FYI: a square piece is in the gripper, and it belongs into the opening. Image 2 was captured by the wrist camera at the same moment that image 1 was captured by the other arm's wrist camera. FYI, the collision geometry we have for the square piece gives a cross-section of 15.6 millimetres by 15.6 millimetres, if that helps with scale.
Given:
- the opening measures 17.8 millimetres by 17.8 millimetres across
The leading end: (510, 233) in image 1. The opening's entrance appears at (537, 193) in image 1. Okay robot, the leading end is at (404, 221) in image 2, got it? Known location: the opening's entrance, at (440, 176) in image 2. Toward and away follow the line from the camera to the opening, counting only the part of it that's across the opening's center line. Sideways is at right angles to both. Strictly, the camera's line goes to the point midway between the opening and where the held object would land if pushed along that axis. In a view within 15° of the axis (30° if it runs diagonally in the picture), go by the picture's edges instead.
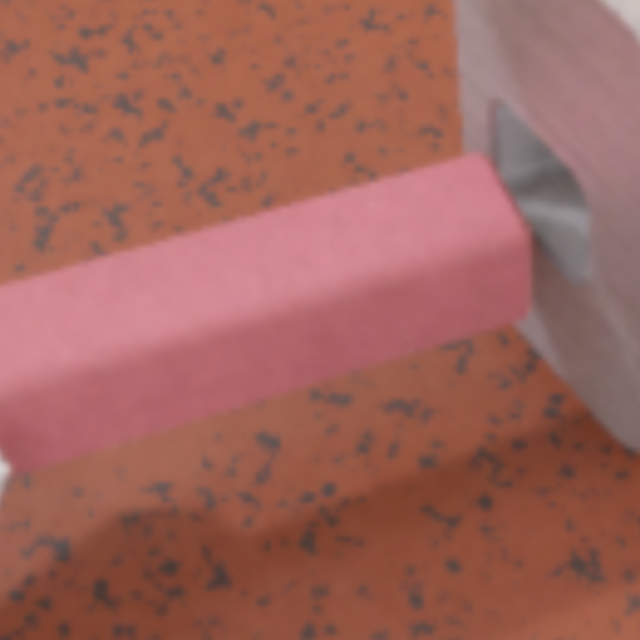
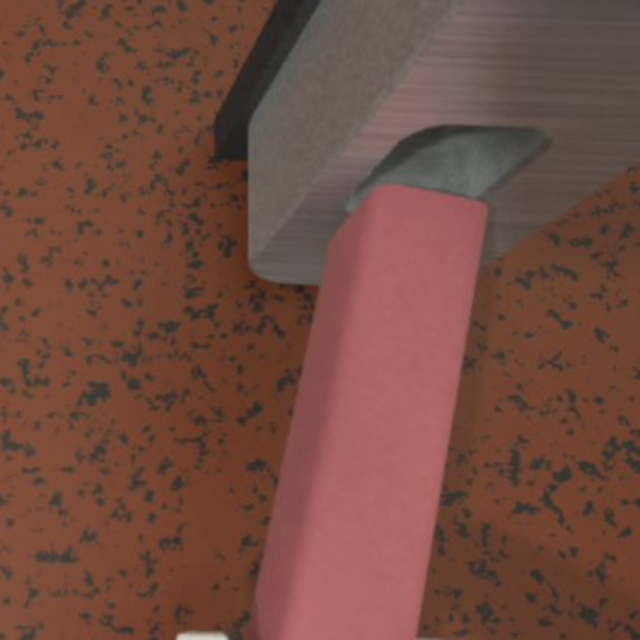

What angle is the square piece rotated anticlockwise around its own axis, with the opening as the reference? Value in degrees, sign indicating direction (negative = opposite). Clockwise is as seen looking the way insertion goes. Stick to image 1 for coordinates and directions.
3
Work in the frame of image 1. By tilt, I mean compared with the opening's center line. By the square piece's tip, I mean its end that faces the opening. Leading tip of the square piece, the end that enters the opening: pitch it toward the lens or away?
Away
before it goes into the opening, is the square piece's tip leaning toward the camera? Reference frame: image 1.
yes
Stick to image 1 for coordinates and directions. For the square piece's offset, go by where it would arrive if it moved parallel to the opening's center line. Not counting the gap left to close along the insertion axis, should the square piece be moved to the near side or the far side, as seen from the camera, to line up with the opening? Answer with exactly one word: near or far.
near
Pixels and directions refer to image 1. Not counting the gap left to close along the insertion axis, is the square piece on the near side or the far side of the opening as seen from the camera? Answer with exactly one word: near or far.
far
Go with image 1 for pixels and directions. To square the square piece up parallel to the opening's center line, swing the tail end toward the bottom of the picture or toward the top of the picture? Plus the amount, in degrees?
Down, 12°
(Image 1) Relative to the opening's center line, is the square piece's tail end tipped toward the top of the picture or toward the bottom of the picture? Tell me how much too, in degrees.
Up, 12°
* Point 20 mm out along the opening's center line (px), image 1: (388, 273)
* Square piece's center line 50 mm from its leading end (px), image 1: (80, 360)
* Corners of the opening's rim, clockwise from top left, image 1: (490, 91), (585, 188), (583, 292), (495, 197)
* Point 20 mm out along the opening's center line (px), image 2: (446, 311)
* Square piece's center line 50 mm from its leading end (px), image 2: (343, 542)
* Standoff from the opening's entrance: 3.1 mm
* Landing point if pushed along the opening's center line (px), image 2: (403, 202)
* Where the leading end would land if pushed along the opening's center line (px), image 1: (532, 221)
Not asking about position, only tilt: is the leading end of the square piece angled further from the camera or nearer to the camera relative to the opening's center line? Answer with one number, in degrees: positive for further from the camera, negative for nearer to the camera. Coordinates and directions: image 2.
9
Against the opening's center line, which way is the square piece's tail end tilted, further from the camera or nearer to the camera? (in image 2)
Nearer
